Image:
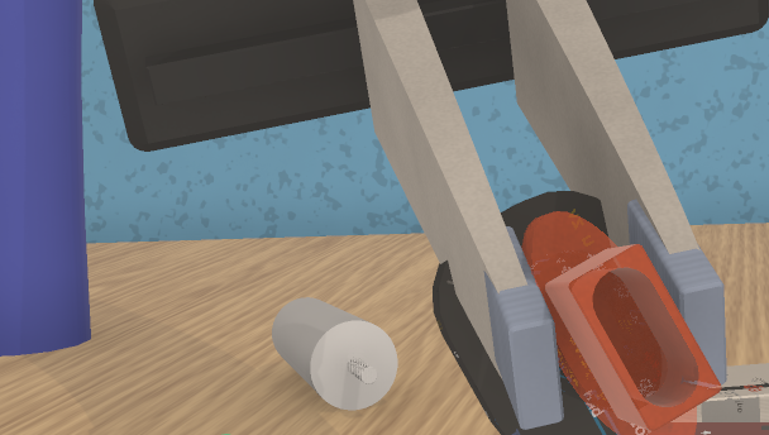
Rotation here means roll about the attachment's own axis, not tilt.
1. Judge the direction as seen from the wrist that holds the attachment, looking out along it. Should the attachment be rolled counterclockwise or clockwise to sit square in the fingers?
counterclockwise
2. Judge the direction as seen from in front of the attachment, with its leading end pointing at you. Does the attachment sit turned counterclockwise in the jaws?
yes
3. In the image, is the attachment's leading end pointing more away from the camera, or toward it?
toward
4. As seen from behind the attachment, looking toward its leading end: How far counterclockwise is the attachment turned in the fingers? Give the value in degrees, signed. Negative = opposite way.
-17
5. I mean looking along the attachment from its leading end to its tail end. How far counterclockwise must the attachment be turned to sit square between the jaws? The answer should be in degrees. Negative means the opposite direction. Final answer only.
-17
